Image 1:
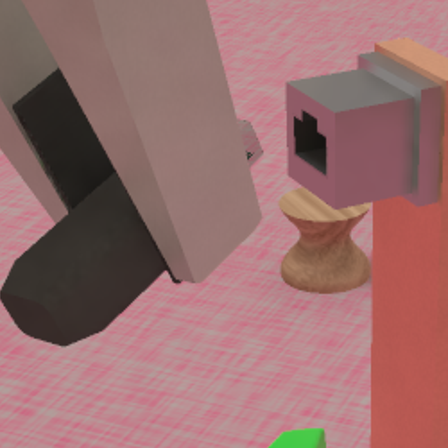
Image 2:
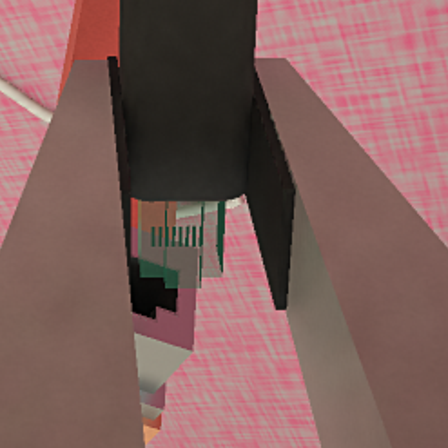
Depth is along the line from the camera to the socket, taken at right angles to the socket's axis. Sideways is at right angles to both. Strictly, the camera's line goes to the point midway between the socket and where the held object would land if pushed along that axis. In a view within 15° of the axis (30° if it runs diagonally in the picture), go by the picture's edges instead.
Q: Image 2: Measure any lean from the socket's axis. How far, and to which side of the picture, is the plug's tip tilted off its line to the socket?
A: 28° to the right
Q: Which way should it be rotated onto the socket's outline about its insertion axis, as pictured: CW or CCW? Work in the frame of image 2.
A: CW
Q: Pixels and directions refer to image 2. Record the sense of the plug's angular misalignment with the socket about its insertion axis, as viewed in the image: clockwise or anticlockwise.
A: anticlockwise
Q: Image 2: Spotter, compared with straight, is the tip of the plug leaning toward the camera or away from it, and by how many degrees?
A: Toward the camera, 7°
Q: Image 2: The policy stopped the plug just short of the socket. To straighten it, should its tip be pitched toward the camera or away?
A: Its tip should be pitched away from the camera.
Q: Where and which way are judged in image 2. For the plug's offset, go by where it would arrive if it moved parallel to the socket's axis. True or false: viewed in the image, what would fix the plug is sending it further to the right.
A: False
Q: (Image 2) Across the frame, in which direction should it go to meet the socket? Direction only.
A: left
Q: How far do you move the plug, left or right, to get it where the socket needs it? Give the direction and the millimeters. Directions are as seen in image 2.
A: 3 mm left
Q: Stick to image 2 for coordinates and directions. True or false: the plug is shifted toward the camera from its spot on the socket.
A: True
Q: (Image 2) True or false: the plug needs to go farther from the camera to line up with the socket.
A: True
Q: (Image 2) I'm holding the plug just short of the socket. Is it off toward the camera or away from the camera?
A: It's off toward the camera.
